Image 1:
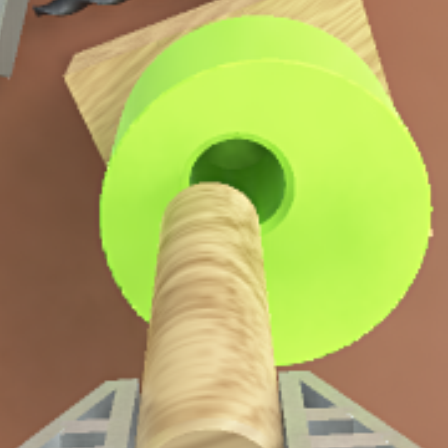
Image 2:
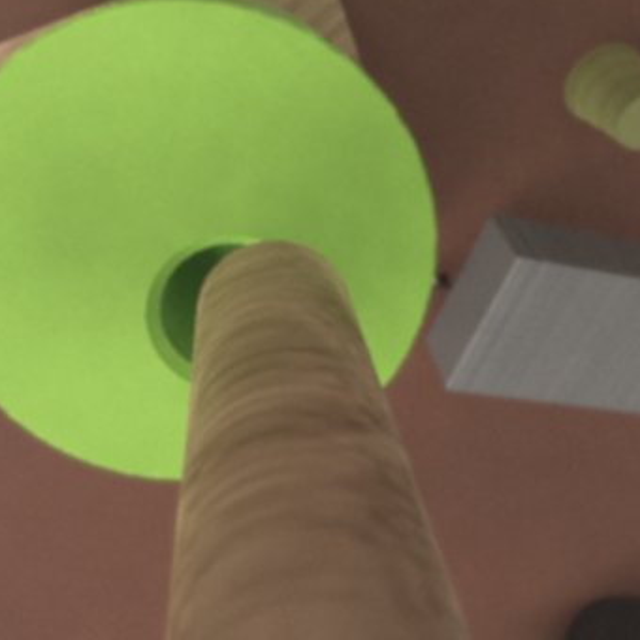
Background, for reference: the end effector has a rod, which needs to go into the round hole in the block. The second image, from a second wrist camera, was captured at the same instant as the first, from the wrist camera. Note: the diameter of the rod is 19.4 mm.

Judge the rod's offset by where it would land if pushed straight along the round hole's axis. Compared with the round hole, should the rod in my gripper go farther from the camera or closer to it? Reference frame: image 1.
It should go closer to the camera.

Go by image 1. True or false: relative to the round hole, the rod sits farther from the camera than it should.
True

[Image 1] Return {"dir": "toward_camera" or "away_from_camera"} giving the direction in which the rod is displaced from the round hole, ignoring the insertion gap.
{"dir": "away_from_camera"}

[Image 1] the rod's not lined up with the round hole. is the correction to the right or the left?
to the right
